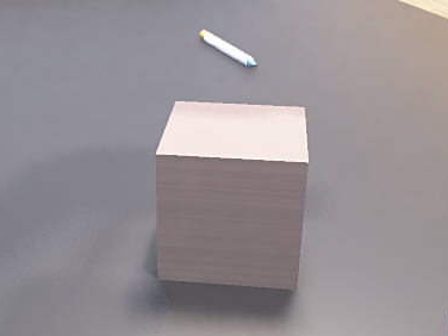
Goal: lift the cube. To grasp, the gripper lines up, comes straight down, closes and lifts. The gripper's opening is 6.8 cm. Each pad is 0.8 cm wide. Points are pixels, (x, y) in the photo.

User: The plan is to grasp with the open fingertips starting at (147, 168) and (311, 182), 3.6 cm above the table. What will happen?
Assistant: It's held firmly, and lifts cleanly.
